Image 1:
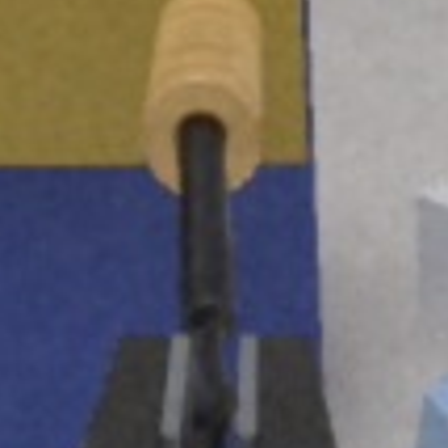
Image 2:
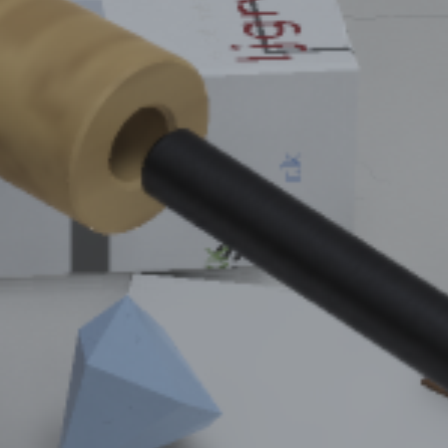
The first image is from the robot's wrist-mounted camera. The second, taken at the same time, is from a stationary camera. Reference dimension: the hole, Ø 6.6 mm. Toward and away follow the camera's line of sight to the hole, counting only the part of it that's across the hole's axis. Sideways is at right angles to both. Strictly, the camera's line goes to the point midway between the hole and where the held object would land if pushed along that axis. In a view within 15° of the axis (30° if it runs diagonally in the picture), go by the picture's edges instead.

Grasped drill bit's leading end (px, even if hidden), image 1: [201, 146]
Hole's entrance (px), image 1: [201, 138]
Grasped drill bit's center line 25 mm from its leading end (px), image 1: [206, 266]
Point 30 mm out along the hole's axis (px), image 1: [192, 248]
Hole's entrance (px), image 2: [142, 147]
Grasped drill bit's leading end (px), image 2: [162, 158]
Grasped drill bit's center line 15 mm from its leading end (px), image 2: [303, 249]
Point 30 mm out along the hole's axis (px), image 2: [422, 297]
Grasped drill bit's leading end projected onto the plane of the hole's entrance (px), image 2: [143, 147]
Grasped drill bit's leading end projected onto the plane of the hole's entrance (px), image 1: [201, 139]
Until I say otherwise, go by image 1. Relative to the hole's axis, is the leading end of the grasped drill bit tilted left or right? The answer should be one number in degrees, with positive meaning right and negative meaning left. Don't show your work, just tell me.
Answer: -4
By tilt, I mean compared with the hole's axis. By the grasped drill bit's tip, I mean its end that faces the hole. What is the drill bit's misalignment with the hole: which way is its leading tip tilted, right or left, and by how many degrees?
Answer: Left, 4 degrees
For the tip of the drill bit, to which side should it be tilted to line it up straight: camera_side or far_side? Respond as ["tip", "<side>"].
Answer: ["tip", "far_side"]
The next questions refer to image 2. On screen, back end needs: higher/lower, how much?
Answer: Higher, 4°
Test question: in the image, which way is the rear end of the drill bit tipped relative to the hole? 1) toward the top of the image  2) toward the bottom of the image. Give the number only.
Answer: 2
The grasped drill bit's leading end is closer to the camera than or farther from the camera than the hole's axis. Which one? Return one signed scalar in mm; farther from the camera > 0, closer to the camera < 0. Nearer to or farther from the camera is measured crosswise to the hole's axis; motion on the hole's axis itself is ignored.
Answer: 0
